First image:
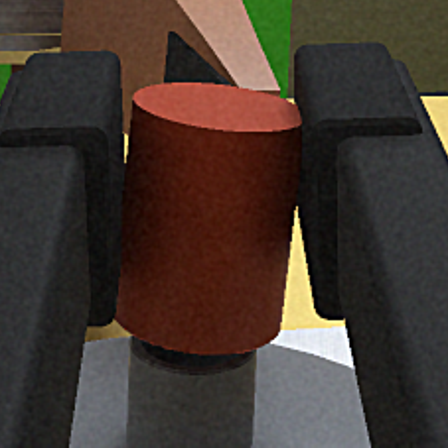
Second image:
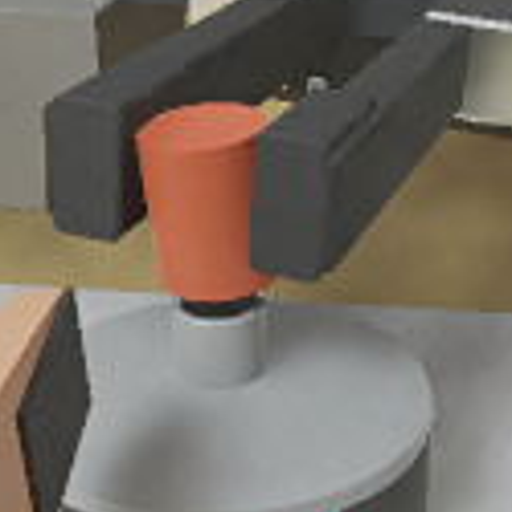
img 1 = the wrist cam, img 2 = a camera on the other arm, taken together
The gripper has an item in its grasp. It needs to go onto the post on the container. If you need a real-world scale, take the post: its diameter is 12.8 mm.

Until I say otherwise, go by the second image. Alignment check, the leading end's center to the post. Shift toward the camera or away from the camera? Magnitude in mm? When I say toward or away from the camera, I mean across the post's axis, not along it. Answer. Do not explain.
Toward, 2 mm
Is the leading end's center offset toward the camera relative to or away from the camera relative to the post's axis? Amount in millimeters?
Away, 2 mm
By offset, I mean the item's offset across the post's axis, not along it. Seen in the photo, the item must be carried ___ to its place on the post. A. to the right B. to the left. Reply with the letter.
B
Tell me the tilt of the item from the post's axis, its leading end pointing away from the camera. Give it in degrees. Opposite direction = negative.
1.0
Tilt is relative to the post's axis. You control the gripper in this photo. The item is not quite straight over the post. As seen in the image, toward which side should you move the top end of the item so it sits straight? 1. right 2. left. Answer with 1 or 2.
1
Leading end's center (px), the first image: (195, 317)
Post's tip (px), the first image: (193, 340)
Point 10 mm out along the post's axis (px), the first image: (196, 245)
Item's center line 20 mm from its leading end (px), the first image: (218, 120)
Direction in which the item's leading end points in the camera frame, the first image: [-0.11, 0.99, 0.10]
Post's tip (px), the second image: (218, 301)
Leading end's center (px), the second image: (221, 273)
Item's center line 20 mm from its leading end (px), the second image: (202, 136)
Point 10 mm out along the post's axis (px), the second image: (215, 234)
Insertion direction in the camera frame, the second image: [0.00, 0.90, 0.44]
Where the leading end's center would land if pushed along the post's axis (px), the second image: (222, 295)
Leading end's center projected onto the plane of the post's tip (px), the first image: (194, 349)
